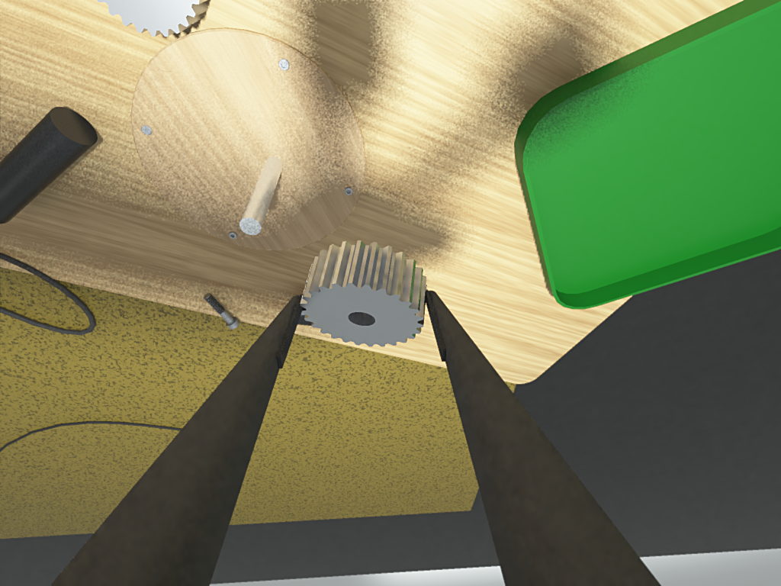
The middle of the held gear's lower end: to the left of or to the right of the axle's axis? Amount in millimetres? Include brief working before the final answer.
Leading end at [369, 279], axle at [250, 226]
Gap along the axis ≈ 35.5 mm
Pushed straight on, it lands at [368, 226]
Its miss has a component of 116.3 px right
Scale that way ≈ 2.32 px/mm
Offset = 116.3 / 2.32 = 50.1 mm
Answer: right, 50.1 mm
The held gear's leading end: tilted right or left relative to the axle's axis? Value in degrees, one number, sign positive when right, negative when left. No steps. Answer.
5
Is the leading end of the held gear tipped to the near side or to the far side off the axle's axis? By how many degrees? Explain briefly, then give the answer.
Leading end at [369, 279]
10 mm back along its center line: [364, 301]
If it were straight, that would be at [369, 297]
The difference has a component of 5.3 px to the far side
At about 2.02 px/mm, that's 5.3 / 2.02 = 2.6 mm
Its back end leans asin(2.6 / 10) = 15° that way, so its leading end points to the near side
Answer: near side, 15 degrees
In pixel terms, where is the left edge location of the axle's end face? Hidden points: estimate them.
[239, 224]
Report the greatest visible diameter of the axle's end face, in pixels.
22 px
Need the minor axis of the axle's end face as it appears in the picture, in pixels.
17 px
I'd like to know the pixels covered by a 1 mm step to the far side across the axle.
1.9
